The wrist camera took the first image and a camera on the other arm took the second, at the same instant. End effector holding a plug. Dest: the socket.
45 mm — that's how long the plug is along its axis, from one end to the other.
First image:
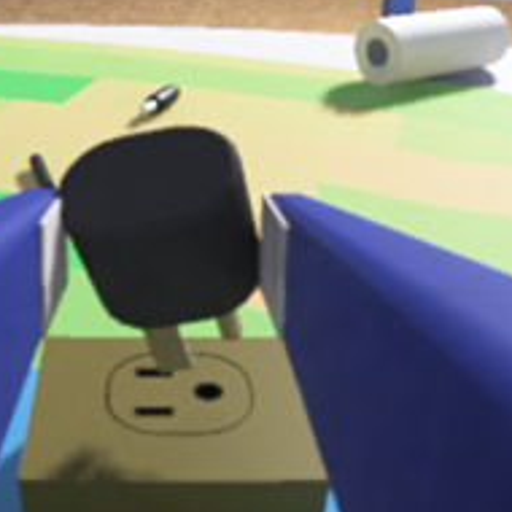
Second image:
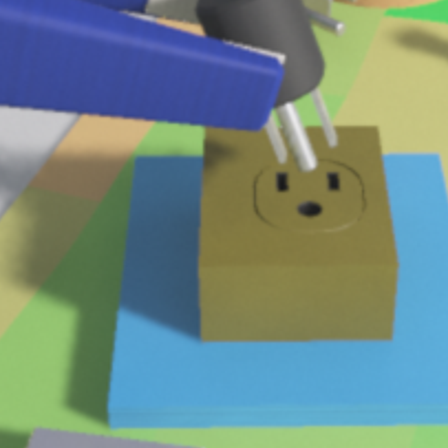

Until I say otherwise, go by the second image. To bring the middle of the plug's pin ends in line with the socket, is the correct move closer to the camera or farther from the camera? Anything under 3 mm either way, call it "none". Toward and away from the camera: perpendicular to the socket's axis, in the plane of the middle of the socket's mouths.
farther
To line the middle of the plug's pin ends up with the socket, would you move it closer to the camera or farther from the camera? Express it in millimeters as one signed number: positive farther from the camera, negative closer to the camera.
4.1
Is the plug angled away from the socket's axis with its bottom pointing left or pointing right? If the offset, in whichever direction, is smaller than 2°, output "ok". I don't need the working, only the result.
right
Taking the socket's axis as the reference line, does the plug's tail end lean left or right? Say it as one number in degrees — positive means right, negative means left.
-21
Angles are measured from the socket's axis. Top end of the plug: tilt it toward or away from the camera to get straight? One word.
toward
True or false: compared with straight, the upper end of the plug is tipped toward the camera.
False
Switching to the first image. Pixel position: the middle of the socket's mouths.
(179, 391)
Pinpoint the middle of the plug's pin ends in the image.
(201, 337)
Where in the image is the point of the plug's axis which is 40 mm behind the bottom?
(152, 195)
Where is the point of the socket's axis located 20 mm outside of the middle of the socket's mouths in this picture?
(181, 307)
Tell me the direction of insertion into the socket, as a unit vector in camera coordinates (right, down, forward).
[-0.02, 0.88, 0.47]
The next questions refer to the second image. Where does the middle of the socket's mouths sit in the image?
(308, 194)
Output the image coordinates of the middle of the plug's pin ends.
(308, 158)
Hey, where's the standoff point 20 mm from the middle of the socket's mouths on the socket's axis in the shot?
(310, 126)
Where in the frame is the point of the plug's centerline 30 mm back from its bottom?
(264, 43)
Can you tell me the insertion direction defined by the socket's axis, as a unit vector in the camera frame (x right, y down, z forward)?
[-0.01, 0.80, 0.60]
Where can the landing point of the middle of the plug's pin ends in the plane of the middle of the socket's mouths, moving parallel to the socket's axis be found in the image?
(307, 204)
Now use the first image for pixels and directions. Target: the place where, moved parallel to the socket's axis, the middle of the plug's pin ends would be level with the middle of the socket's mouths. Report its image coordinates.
(199, 393)
